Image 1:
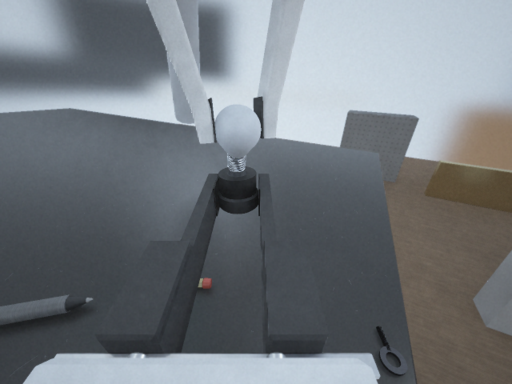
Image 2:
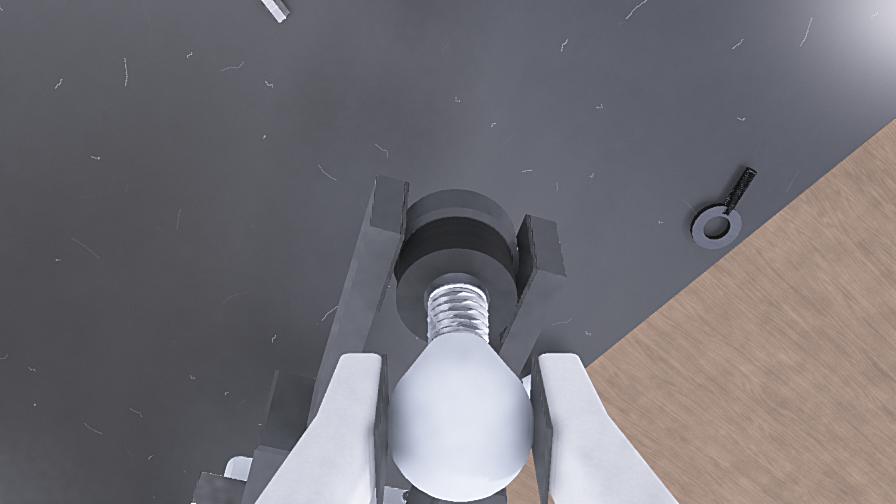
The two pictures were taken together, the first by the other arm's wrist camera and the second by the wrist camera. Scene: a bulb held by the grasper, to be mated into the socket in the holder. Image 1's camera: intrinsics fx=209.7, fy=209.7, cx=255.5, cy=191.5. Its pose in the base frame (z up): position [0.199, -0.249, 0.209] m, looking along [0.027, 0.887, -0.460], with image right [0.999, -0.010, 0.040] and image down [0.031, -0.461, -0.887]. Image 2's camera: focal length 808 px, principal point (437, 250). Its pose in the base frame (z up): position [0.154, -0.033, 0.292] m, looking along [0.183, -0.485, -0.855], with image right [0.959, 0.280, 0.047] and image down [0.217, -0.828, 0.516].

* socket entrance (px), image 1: (237, 172)
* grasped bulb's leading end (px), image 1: (236, 167)
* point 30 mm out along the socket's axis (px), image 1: (234, 125)
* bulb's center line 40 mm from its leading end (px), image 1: (238, 107)
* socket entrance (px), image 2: (456, 300)
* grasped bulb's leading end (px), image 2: (457, 299)
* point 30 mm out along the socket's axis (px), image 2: (458, 399)
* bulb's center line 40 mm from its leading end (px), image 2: (461, 491)
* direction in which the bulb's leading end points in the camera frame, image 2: [0.00, -0.77, 0.64]
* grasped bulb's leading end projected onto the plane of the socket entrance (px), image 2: (457, 290)
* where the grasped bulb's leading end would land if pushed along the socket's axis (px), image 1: (236, 171)
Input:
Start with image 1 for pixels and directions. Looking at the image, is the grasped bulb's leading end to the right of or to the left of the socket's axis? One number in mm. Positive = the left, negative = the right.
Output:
0.3
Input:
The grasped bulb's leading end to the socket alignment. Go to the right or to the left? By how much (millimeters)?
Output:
right, 0.3 mm
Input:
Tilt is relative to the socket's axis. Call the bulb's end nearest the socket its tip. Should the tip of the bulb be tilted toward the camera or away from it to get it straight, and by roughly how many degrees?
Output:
Toward the camera, 18.6°
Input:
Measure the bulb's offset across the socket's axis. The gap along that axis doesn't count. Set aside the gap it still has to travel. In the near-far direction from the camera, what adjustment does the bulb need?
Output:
Move it nearer the camera.
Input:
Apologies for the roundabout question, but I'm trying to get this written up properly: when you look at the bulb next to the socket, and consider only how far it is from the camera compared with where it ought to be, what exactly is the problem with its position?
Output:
It's too far from the camera
